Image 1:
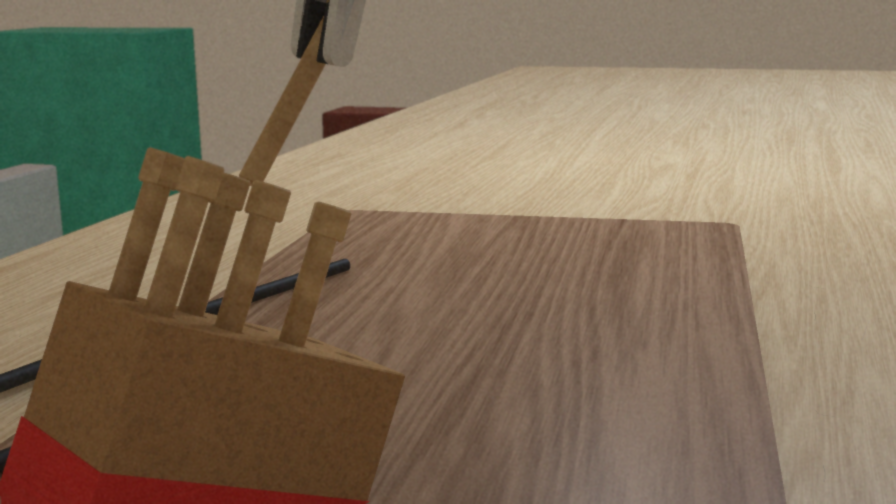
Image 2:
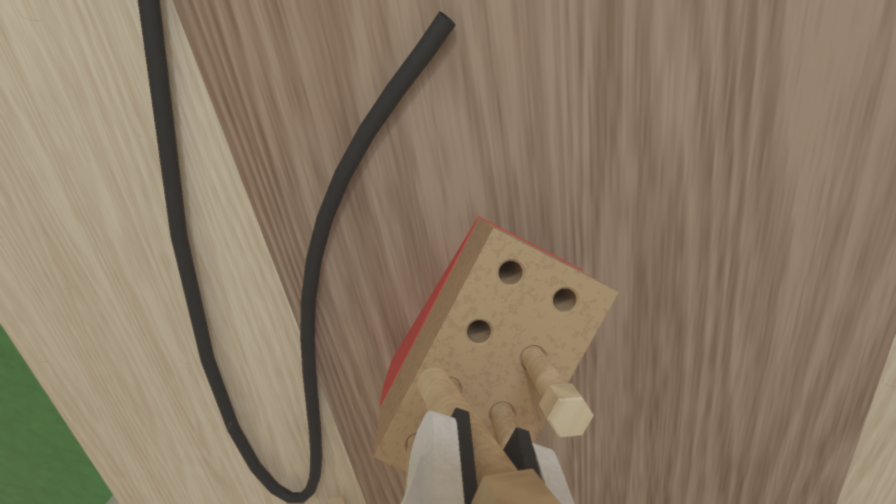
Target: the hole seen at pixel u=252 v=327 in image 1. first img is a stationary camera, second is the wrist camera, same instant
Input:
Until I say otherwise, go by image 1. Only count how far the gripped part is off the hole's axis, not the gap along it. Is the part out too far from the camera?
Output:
Yes

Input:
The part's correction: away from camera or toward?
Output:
Toward the camera.

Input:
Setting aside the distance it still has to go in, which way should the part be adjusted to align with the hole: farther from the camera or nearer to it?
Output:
Nearer

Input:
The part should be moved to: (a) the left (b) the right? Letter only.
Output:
b

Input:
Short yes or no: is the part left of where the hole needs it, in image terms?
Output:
Yes

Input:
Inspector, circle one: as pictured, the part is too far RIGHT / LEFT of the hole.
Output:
Left

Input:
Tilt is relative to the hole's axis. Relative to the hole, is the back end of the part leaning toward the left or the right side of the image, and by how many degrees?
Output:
Toward the right side, 10.4 degrees

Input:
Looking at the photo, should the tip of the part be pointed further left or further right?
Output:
It should be pointed further right.

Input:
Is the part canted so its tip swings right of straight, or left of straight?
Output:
Left

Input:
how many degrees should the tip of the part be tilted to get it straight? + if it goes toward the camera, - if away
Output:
-4.8°

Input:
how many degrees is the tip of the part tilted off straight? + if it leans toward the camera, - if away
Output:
+4.8°

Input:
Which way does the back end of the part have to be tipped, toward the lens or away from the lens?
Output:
Toward the lens
